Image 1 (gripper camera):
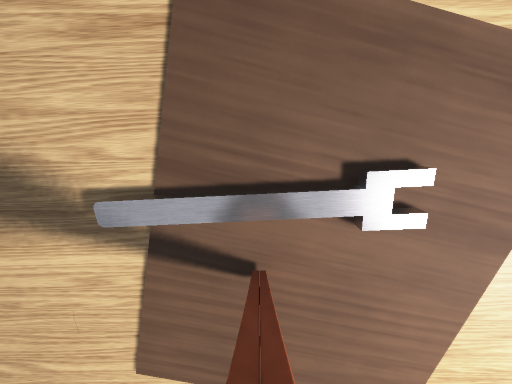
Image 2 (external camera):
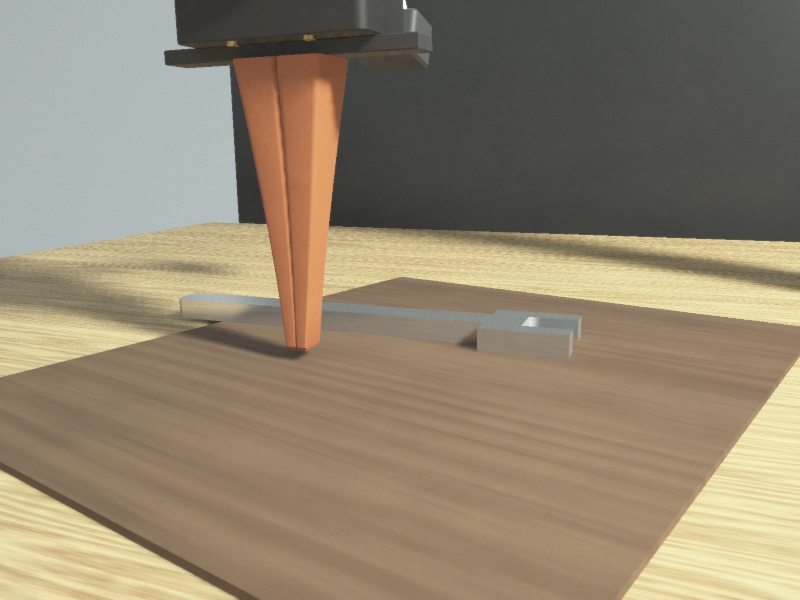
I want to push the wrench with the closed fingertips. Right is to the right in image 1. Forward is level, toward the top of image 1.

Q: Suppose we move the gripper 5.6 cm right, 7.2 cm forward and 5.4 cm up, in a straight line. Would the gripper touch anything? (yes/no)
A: no
